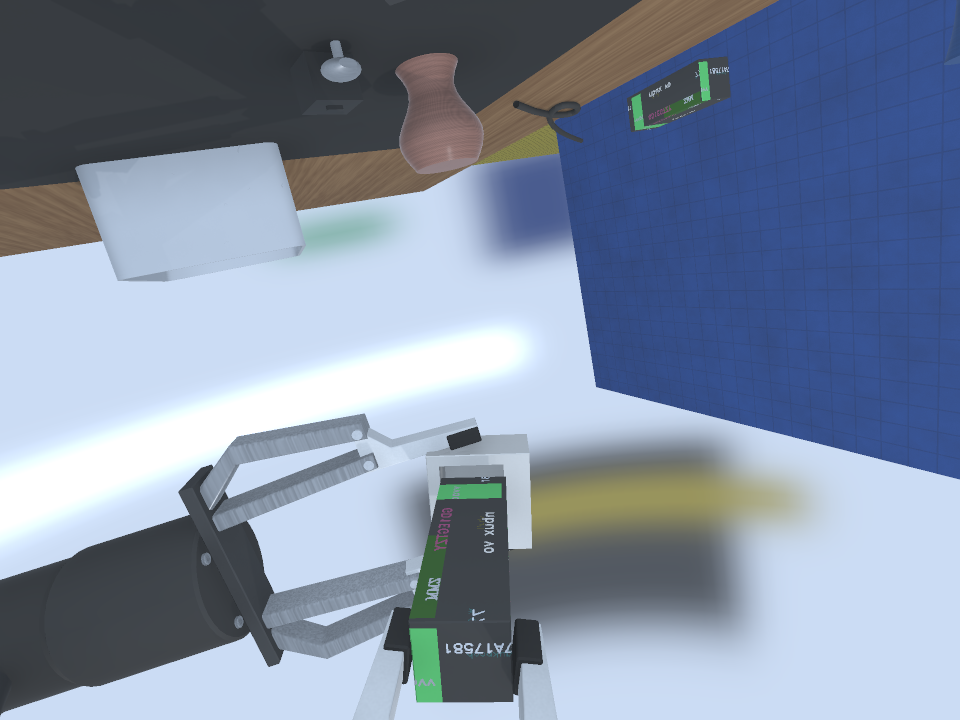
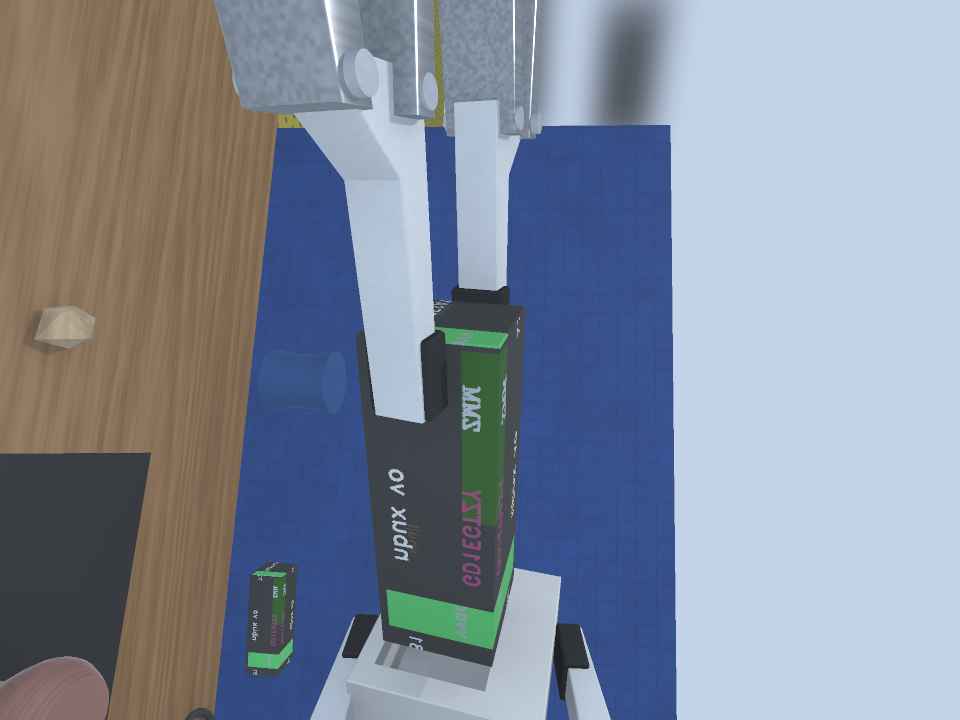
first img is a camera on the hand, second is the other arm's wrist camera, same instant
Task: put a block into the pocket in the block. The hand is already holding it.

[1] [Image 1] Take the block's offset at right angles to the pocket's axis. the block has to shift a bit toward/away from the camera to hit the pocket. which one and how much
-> toward, 1.6 mm
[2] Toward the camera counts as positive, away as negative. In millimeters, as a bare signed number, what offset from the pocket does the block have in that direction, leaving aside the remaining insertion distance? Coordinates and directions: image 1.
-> -1.6
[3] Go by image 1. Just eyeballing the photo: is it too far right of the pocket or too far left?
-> It's too far right.
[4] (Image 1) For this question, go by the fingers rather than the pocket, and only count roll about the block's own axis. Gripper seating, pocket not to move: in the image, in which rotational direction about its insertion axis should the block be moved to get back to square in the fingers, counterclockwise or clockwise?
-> Clockwise
